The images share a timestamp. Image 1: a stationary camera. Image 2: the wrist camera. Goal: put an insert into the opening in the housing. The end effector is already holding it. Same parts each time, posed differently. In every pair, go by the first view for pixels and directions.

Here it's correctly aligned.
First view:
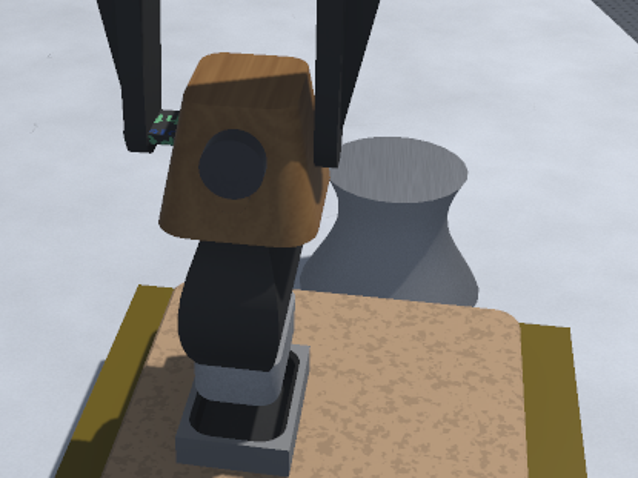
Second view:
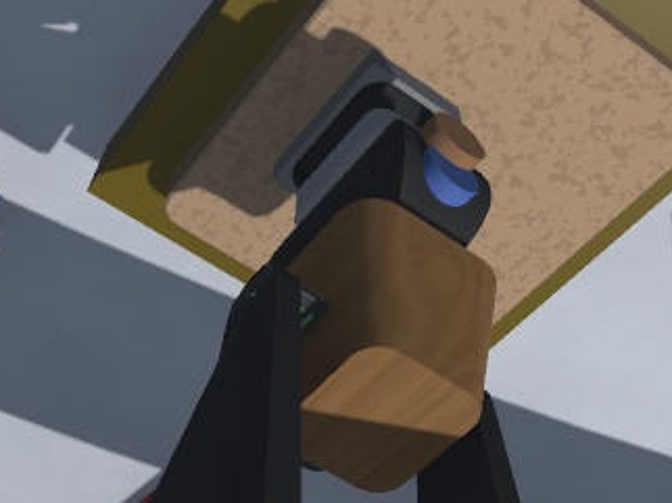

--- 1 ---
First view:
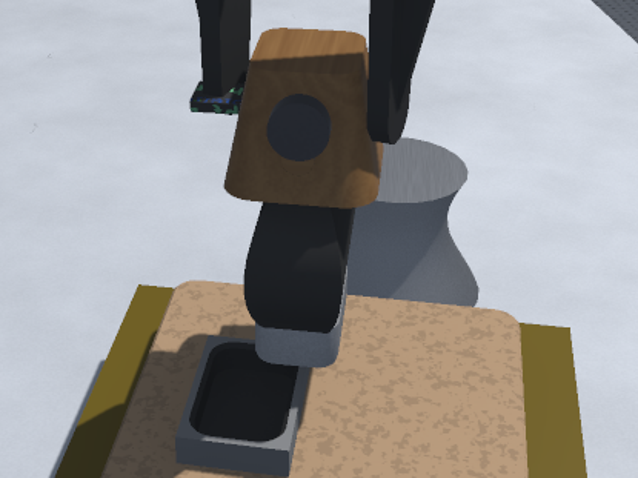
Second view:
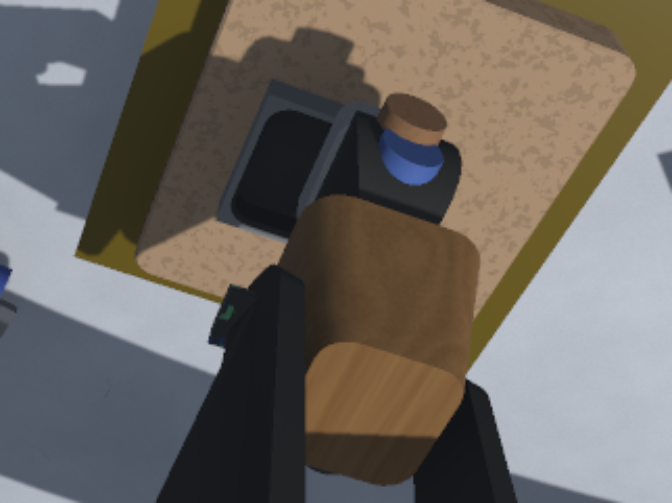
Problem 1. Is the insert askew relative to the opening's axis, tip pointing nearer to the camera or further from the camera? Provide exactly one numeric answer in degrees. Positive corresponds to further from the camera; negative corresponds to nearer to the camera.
-2
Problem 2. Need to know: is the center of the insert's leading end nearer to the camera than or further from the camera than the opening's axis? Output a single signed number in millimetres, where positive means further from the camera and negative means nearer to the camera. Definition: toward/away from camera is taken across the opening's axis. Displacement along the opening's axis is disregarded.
12.0
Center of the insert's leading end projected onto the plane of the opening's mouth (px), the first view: (301, 357)

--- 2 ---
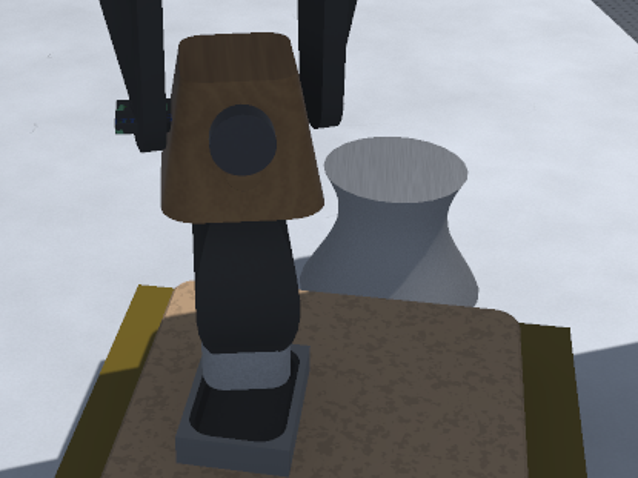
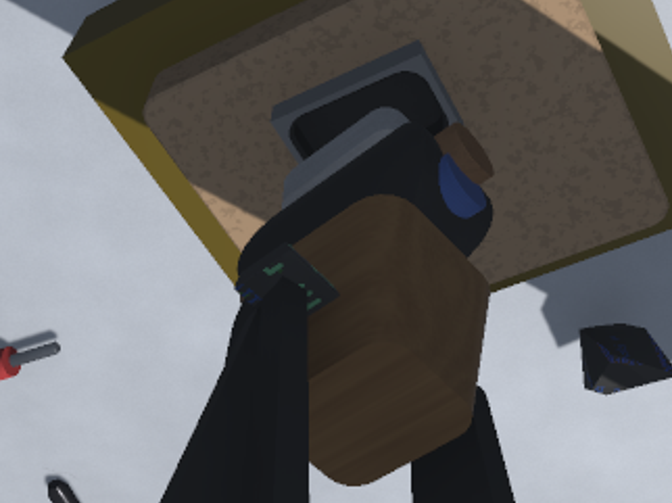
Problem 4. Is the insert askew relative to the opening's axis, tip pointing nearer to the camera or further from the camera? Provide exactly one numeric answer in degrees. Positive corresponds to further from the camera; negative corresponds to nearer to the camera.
-2
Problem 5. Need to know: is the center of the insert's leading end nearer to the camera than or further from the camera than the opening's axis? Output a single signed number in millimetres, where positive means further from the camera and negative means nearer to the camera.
-2.4
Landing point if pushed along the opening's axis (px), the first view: (243, 396)

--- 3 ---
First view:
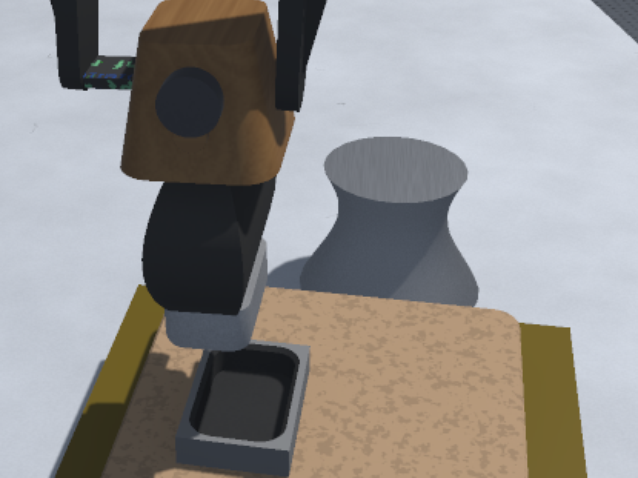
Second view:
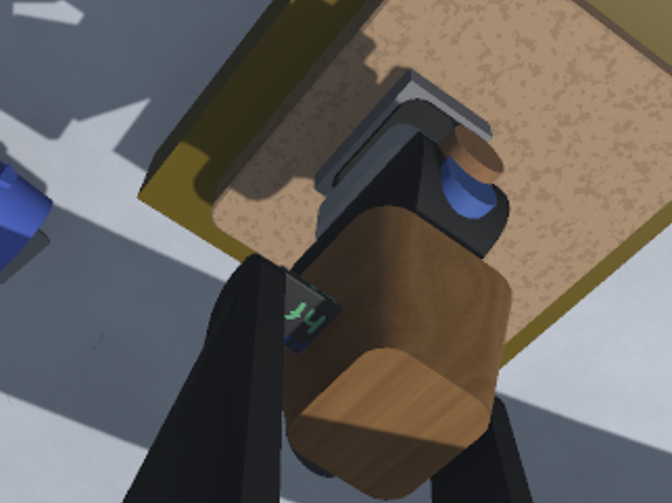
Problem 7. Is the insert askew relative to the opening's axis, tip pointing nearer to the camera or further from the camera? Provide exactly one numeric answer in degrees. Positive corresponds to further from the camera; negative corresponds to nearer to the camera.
-1
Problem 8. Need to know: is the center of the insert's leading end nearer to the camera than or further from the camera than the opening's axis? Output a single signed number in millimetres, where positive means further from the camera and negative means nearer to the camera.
3.2
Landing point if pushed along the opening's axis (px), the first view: (219, 379)

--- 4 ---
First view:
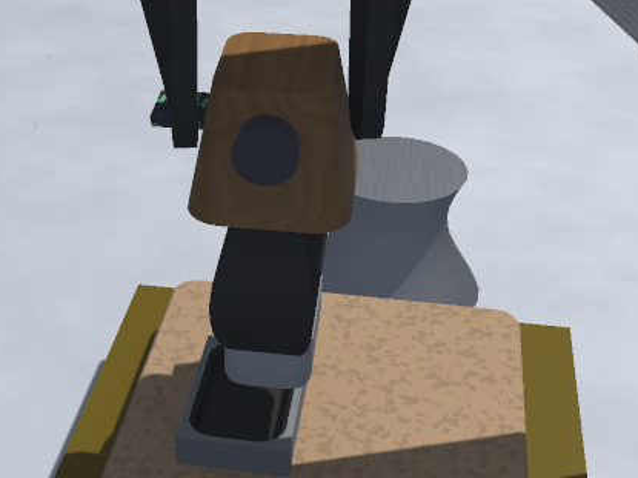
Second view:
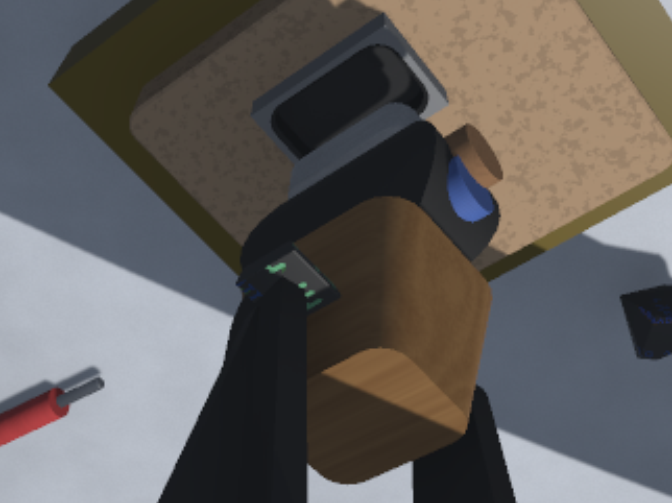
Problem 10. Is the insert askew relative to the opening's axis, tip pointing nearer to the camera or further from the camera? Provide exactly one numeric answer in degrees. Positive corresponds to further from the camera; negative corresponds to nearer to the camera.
3
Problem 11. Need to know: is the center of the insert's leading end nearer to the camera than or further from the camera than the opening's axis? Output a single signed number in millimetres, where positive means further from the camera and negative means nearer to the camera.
-0.6
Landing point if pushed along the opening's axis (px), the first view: (273, 391)

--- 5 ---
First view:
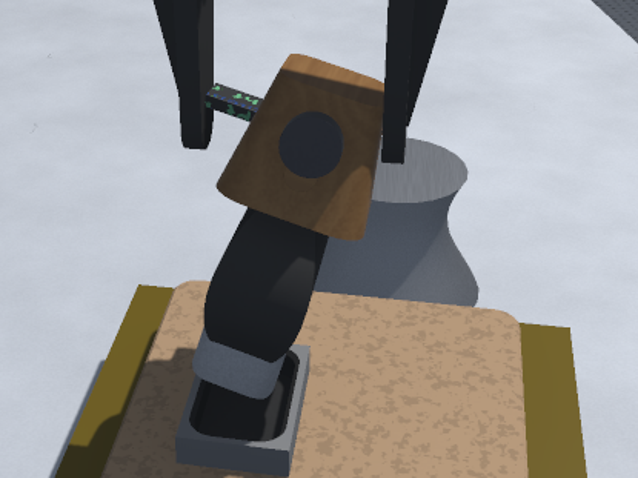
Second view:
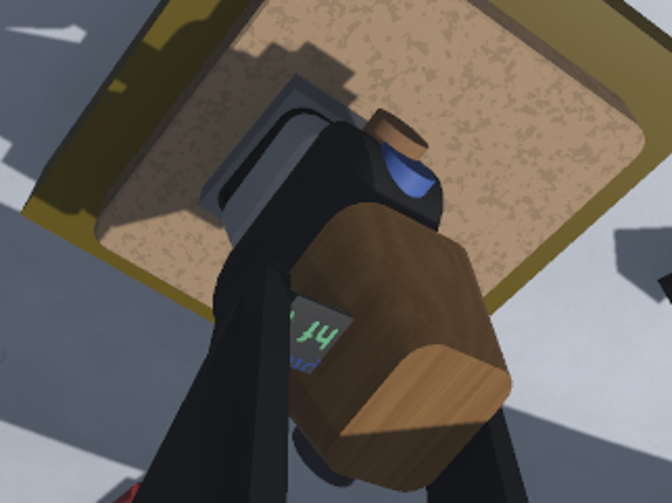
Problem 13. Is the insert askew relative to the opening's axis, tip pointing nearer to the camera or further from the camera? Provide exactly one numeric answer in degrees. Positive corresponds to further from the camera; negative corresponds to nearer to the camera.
-9
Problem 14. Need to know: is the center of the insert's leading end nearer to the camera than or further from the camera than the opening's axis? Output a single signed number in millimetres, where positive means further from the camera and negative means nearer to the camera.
2.8
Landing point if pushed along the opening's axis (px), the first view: (239, 380)
